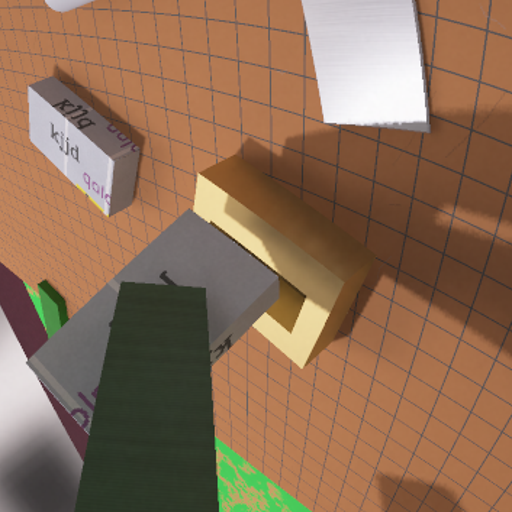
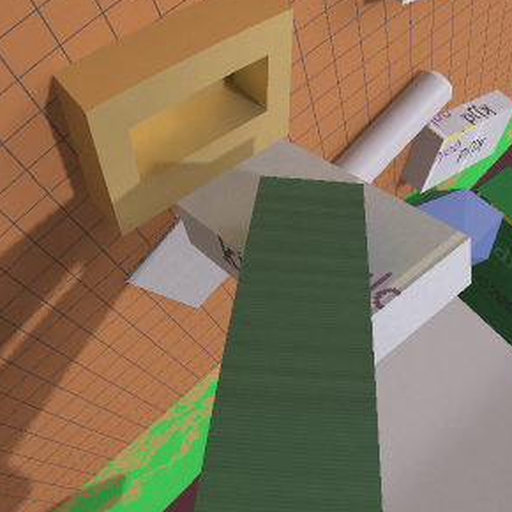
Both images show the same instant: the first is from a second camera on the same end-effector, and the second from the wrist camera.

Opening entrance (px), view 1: (251, 276)
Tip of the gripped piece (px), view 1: (234, 252)
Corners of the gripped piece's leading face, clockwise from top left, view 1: (189, 207), (279, 276), (279, 298), (196, 231)
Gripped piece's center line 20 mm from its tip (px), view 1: (170, 313)
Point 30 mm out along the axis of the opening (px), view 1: (161, 340)
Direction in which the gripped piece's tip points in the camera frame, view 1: [0.71, -0.70, 0.12]
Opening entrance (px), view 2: (204, 118)
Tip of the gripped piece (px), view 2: (236, 189)
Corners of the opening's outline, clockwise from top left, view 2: (128, 129), (268, 54), (267, 110), (141, 184)
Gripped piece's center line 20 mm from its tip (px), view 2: (297, 229)
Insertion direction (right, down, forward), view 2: [-0.68, -0.65, 0.35]
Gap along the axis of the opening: 8.6 mm
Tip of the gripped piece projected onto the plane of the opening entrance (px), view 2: (211, 164)
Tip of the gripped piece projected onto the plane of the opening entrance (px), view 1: (259, 235)
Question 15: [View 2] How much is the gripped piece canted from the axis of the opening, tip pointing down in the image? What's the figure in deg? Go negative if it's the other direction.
8
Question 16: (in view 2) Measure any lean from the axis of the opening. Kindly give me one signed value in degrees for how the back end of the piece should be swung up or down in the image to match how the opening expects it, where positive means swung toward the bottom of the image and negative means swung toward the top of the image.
+8°
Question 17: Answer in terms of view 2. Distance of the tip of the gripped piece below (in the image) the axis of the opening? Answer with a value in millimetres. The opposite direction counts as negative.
5.6
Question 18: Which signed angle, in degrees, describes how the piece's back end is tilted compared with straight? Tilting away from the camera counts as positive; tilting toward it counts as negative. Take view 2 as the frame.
-18°
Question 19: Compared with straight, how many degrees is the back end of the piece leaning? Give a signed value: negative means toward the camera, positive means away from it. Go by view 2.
-18°
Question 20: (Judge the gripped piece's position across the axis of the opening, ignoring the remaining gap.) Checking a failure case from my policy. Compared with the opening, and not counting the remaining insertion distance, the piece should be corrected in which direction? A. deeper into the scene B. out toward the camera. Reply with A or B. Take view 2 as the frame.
B
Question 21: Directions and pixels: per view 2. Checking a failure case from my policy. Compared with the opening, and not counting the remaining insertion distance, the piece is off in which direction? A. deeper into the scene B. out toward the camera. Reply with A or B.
A
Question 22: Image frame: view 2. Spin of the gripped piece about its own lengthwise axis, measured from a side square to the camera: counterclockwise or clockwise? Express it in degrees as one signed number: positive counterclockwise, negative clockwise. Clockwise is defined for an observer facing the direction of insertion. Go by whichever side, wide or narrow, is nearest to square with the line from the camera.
-32
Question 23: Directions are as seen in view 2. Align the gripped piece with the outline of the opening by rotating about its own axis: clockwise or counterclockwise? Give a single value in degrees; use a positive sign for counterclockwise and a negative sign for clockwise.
0
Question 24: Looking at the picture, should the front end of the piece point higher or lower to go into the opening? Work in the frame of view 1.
lower
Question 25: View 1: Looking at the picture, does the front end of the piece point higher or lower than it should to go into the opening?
higher
